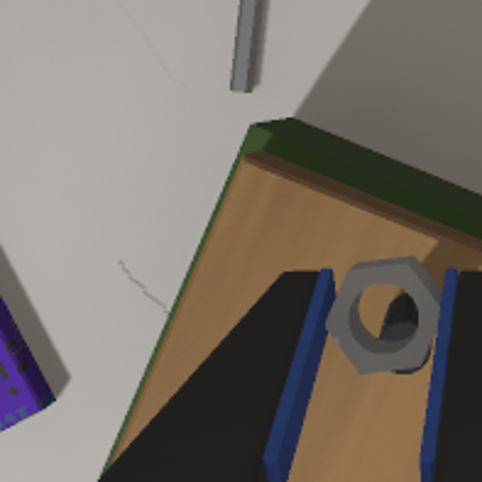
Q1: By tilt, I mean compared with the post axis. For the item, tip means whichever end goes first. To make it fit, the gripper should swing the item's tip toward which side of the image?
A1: Left
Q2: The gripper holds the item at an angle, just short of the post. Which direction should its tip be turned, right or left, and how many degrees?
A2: Left, 5 degrees
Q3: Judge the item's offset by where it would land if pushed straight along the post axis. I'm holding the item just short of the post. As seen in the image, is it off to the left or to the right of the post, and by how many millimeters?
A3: To the left, 0.8 mm
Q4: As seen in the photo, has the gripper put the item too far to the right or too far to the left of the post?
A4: It has put it too far to the left.
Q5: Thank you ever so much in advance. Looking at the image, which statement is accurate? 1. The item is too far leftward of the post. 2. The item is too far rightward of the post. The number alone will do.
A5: 1
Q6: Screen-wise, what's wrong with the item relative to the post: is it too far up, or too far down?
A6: It's too far up on the screen.
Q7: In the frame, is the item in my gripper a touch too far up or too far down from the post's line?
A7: up
